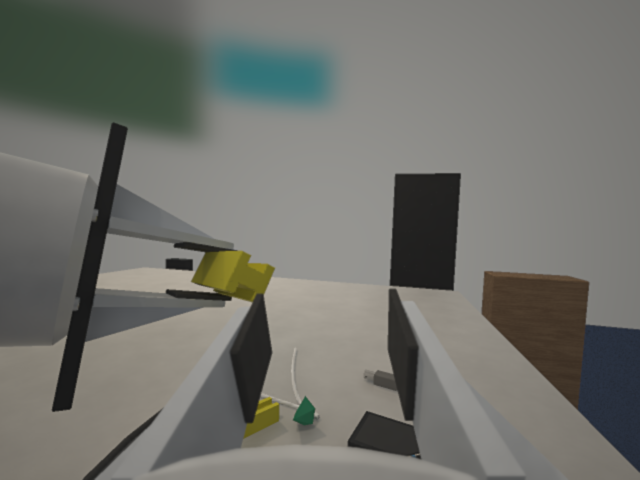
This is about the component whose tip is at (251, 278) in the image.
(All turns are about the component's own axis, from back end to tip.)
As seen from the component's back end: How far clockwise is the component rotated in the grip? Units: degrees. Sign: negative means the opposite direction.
-17
